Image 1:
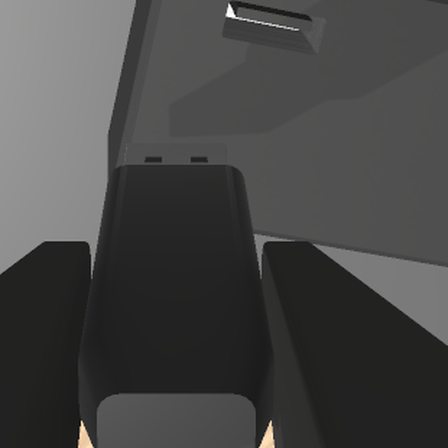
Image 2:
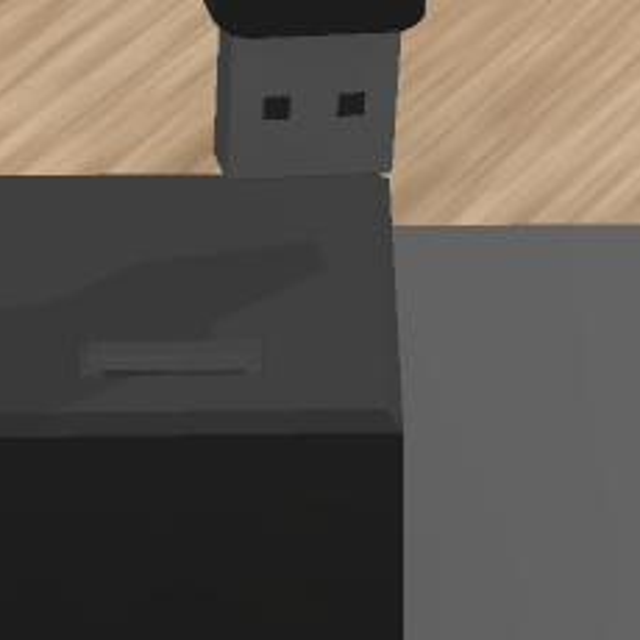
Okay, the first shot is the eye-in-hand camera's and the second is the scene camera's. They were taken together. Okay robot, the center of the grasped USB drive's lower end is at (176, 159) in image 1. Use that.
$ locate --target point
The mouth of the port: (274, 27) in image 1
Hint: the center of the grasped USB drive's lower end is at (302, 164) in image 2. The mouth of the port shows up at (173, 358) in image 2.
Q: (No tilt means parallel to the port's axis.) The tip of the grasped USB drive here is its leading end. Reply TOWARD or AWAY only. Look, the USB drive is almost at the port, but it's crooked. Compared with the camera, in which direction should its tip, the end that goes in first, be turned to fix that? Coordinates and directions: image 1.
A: TOWARD

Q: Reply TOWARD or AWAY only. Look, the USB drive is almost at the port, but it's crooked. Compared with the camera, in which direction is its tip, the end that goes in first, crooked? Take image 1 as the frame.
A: AWAY

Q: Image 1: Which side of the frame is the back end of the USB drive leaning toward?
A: Left

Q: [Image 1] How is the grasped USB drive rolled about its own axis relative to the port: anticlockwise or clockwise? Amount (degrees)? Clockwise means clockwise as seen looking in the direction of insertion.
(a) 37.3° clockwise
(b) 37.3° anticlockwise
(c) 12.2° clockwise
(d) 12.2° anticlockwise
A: d

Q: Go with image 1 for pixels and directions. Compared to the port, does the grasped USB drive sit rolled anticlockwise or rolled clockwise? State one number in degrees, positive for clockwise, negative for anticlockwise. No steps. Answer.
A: -12.2

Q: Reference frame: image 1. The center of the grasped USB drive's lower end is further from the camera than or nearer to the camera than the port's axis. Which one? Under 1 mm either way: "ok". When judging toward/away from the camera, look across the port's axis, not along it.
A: Further

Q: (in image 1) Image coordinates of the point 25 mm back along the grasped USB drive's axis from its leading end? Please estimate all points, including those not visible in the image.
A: (176, 254)

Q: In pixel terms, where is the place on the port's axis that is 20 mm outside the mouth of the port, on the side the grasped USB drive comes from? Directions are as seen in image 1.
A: (303, 76)

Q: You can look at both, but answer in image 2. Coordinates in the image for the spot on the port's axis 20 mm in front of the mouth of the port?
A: (165, 93)

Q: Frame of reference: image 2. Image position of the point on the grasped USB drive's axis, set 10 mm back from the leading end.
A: (309, 35)

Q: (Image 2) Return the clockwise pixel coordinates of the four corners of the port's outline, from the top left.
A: (83, 341), (264, 339), (264, 374), (81, 376)

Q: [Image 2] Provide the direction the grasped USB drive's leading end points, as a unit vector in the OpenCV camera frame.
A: [-0.09, 0.84, 0.54]

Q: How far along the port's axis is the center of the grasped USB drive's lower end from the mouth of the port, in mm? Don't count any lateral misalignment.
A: 5.8 mm

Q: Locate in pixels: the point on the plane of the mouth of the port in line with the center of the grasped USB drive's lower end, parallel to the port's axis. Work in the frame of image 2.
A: (303, 237)

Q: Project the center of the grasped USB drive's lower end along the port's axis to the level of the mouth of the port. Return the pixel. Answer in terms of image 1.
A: (173, 142)

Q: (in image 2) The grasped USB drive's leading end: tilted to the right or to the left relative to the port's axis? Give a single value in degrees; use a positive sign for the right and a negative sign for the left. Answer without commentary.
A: -3.5

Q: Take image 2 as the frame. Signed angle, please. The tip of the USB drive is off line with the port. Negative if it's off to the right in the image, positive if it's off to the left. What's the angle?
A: 3.5°
